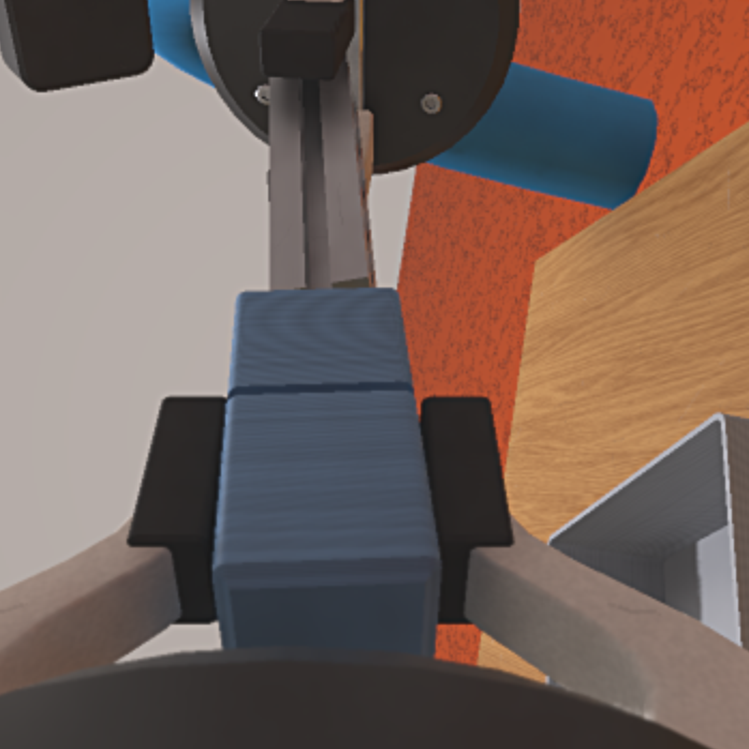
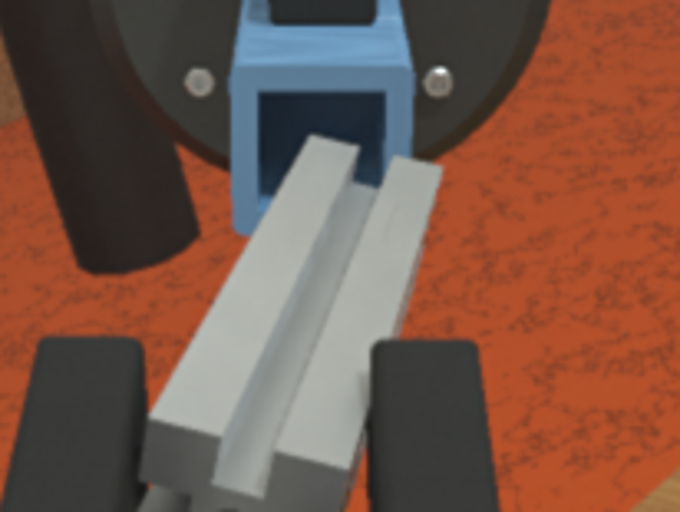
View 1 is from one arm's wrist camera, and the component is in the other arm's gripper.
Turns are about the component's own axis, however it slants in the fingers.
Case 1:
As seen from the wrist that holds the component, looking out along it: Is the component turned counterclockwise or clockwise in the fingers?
Clockwise

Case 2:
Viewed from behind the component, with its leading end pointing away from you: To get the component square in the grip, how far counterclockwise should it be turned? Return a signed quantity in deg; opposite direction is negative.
10

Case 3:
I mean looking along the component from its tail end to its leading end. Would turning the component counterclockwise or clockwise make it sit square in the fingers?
Counterclockwise
